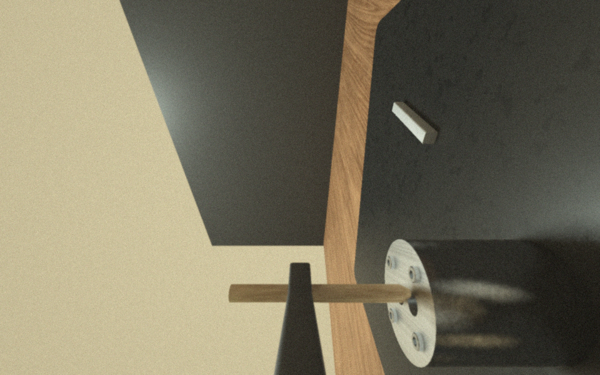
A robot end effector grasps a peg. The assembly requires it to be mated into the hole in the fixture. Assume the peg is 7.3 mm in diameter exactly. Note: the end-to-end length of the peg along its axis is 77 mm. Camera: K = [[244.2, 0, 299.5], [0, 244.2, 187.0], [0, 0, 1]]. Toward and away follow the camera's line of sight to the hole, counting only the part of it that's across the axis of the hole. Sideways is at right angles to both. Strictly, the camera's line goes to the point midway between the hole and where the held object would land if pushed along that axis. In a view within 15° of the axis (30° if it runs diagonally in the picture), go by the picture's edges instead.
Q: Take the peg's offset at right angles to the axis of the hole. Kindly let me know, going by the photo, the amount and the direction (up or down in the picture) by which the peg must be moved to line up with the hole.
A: Down, 4.5 mm
